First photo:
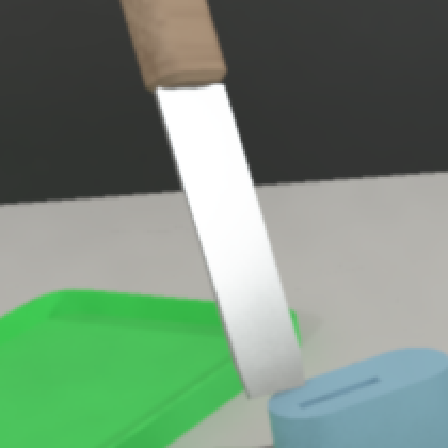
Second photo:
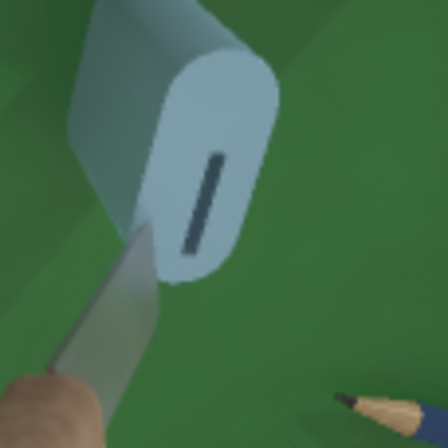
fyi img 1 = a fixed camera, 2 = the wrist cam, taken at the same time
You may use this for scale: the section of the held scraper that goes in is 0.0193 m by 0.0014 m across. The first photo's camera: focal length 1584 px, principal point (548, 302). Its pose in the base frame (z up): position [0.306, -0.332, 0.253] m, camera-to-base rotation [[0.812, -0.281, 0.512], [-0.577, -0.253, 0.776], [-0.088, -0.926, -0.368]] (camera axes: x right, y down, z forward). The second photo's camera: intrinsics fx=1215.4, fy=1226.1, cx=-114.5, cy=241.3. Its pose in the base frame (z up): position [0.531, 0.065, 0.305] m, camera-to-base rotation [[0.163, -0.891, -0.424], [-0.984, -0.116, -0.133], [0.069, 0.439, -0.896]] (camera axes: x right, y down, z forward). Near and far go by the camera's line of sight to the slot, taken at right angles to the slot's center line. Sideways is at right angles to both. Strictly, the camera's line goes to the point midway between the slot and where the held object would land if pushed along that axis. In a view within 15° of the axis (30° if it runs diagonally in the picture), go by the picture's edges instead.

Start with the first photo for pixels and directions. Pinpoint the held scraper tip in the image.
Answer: (277, 392)
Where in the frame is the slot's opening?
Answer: (340, 392)
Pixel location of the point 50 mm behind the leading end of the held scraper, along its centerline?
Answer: (217, 186)
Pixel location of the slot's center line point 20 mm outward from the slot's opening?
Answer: (328, 313)
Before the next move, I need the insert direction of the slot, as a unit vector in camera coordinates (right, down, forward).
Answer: [0.09, 0.93, 0.37]
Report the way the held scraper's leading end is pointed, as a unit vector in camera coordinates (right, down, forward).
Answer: [0.29, 0.96, -0.05]
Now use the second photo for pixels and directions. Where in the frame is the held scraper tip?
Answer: (154, 264)
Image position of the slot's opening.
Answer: (203, 205)
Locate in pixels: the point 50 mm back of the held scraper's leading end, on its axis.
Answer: (97, 364)
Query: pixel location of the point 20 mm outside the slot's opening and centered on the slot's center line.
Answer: (238, 253)
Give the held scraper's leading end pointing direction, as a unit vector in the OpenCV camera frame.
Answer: [0.37, -0.29, 0.88]
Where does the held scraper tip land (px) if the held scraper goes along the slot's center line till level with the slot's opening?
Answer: (151, 260)
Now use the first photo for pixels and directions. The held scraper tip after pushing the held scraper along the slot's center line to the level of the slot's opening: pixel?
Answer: (279, 400)
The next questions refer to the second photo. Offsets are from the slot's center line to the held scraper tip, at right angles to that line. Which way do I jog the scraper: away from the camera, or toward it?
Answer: toward
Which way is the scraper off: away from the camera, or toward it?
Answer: away
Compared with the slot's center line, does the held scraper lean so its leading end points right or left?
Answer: right
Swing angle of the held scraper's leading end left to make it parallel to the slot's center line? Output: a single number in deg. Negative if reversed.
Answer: 16
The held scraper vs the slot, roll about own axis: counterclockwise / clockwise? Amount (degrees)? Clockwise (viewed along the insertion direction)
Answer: counterclockwise, 20°
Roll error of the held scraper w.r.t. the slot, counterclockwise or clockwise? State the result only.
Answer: counterclockwise
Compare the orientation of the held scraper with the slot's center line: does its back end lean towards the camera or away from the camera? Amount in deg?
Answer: towards, 22°
